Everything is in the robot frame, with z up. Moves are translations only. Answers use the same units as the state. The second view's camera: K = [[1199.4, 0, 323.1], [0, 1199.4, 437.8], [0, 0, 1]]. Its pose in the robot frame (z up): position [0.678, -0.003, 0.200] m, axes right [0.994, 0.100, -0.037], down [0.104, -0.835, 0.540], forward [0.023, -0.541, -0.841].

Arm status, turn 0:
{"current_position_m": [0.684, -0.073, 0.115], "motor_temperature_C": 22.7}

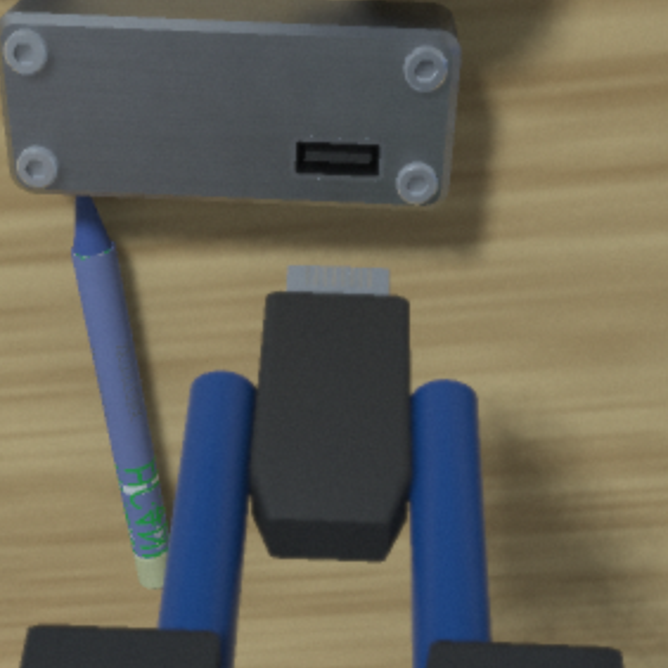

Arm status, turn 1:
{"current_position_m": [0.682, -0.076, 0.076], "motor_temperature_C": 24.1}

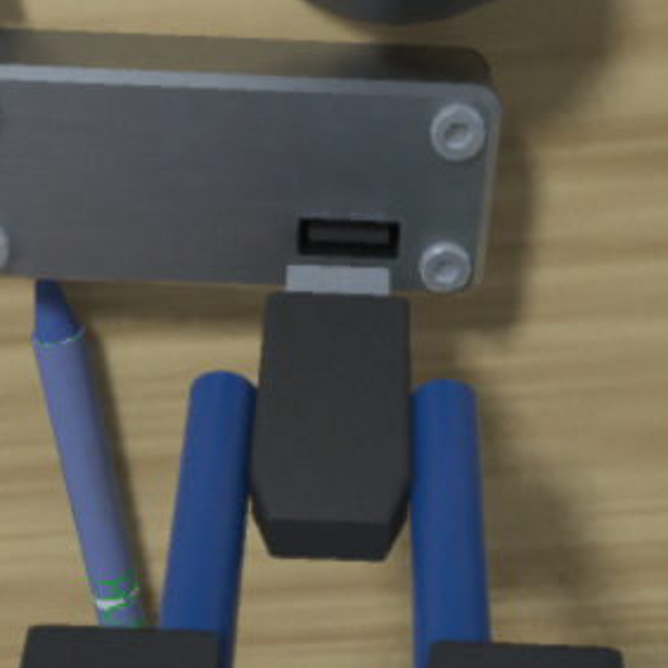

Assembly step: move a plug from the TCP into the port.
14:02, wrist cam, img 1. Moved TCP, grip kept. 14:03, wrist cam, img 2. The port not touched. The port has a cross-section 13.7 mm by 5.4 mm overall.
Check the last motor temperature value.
24.1 C

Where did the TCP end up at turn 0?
[0.684, -0.073, 0.115]

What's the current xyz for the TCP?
[0.682, -0.076, 0.076]
